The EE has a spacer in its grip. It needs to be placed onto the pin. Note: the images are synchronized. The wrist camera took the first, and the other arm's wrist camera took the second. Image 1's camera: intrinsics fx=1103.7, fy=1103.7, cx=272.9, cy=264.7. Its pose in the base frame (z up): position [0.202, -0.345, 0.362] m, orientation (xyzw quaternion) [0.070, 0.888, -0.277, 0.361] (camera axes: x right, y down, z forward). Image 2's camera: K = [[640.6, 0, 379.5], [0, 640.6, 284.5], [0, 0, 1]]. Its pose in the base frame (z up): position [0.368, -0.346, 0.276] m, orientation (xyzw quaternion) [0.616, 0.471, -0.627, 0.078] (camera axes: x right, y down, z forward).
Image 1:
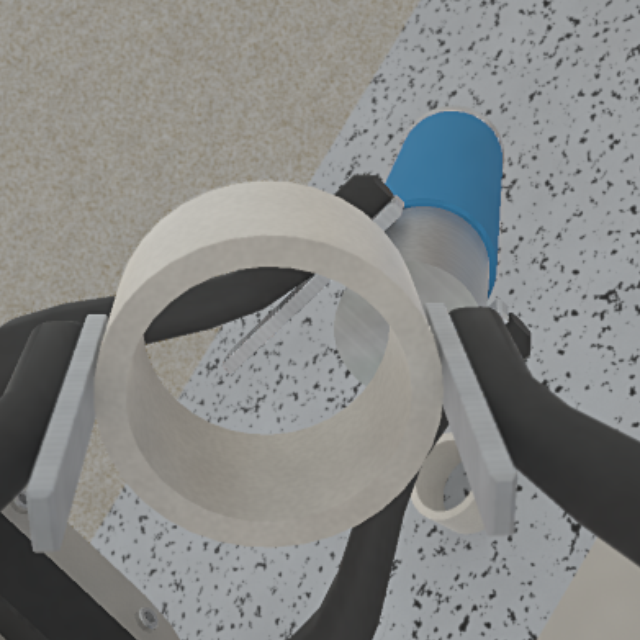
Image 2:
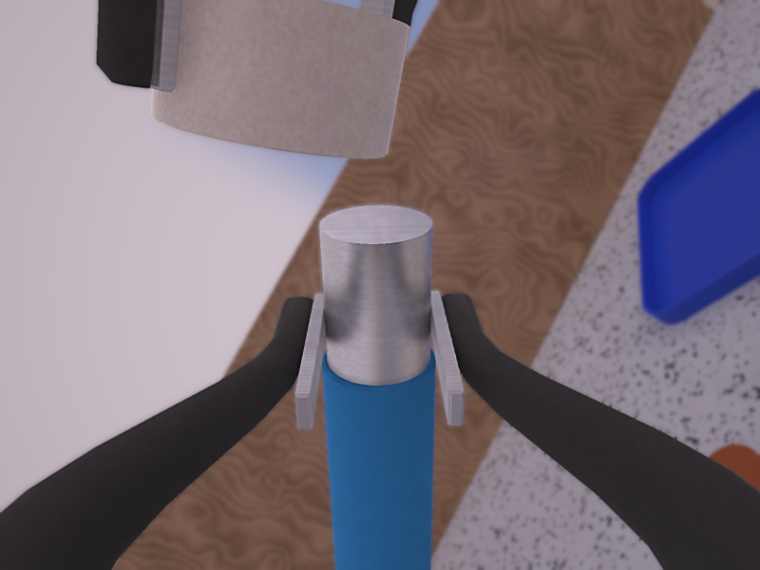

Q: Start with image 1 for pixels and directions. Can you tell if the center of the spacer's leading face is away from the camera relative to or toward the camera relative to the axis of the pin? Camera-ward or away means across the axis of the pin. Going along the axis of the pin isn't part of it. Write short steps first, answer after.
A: Image 1: leading end at (266, 325), pin at (408, 332)
Image 2: leading end at (273, 134), pin at (375, 222)
Let g be the gap along the axis, d the offset away from image 1's camera, and s the offset to the right in image 1
s ≈ -16.9 mm
In image 1 it looks 3.4 mm out along the axis: 0.38 g + 0.92 d + 0.14 s = 3.4
In image 2 it looks 14.2 mm out along the axis: 0.94 g - 0.31 d + 0.14 s = 14.2
Solving: g = 17.3 mm, d = -0.9 mm
Answer: toward
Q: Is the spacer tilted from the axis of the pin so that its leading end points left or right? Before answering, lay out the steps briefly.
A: Leading end at (266, 325)
10 mm back along its center line: (267, 361)
If it were straight, that would be at (247, 357)
The difference has a component of 20.1 px right
At about 8.91 px/mm, that's 20.1 / 8.91 = 2.3 mm
Its back end leans asin(2.3 / 10) = 13° that way, so its leading end points left
Answer: left
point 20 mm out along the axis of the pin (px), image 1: (392, 394)
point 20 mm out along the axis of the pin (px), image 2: (373, 107)
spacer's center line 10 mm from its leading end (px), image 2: (281, 68)
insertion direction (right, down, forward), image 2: [0.02, 0.90, 0.43]
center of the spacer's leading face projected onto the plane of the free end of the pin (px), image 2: (282, 237)
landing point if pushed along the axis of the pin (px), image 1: (293, 279)
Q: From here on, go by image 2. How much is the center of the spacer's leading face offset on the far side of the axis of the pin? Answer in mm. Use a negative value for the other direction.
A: -4.9
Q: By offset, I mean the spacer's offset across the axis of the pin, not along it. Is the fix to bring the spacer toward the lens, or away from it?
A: Away from the lens, 4.9 mm.
